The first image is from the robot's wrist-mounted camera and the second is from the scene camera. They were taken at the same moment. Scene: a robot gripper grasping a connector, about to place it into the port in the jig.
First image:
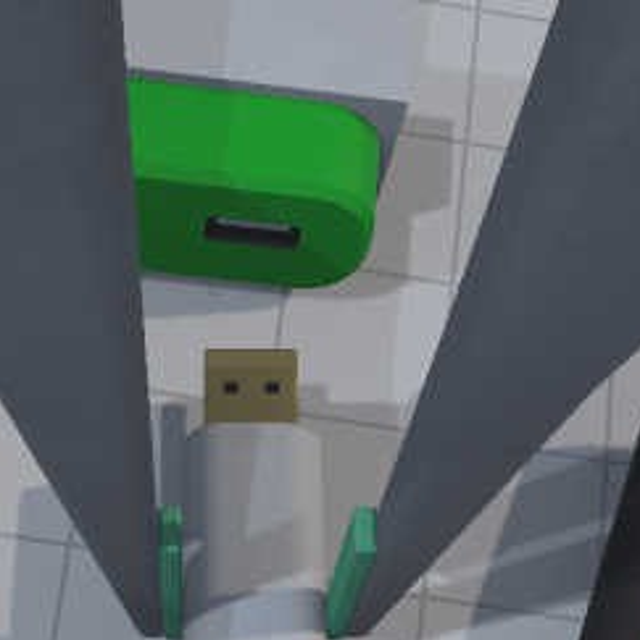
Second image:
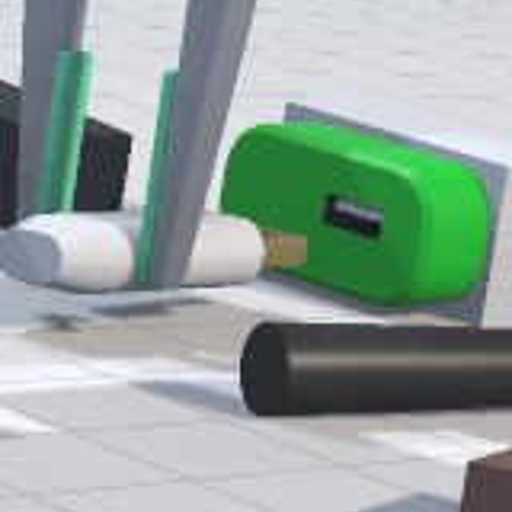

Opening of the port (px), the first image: [251, 233]
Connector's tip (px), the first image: [250, 357]
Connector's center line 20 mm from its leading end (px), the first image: [252, 497]
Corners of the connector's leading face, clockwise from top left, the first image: [204, 347], [297, 347], [294, 366], [204, 366]
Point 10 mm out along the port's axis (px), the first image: [245, 301]
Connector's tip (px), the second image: [276, 244]
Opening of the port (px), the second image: [352, 216]
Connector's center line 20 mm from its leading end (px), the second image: [181, 249]
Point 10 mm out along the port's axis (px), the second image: [303, 218]
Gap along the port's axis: 15.9 mm
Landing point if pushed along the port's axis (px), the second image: [355, 241]
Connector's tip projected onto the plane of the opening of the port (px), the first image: [259, 251]

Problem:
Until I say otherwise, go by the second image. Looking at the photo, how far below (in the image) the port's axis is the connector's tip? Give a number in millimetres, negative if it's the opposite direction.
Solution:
3.8

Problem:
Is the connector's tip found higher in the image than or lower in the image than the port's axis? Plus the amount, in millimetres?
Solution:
3.8 mm lower

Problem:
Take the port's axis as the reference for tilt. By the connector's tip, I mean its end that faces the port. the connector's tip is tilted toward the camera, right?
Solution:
no

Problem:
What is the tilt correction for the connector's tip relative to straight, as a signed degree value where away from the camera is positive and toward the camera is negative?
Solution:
-5°

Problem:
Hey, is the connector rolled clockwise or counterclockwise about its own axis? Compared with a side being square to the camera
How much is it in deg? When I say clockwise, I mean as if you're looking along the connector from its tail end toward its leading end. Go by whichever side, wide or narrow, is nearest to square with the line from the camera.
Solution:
11° clockwise

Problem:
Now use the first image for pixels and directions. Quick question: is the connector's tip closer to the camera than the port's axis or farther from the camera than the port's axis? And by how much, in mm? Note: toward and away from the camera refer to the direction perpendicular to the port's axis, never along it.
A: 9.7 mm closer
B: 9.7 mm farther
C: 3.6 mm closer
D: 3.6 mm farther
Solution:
D

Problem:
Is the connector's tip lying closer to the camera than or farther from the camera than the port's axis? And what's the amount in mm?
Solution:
3.6 mm farther

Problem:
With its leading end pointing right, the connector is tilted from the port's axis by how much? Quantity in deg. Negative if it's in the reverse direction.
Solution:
-5

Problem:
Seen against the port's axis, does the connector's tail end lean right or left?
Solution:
Right
